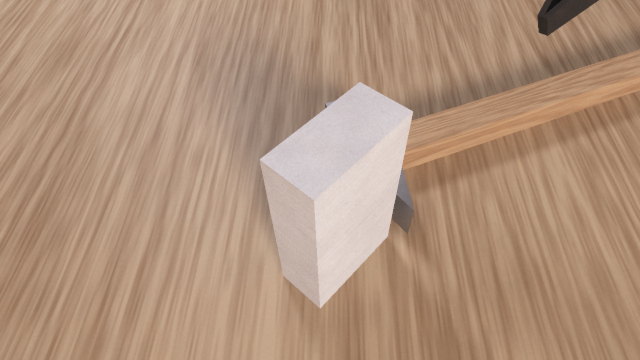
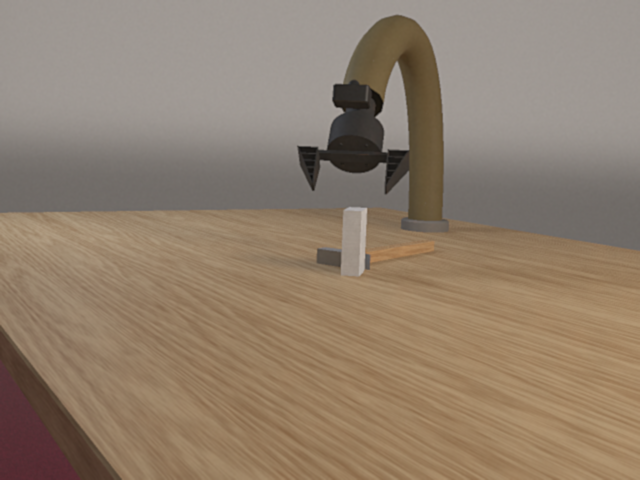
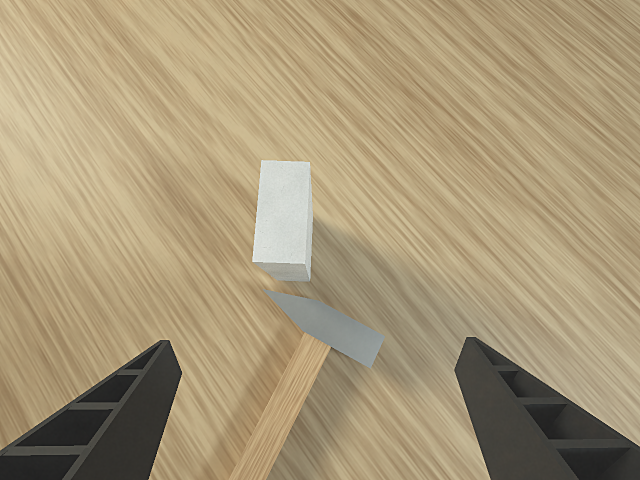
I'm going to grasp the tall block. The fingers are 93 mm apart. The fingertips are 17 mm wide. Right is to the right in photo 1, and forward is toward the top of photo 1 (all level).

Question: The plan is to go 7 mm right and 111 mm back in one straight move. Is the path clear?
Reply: Yes.
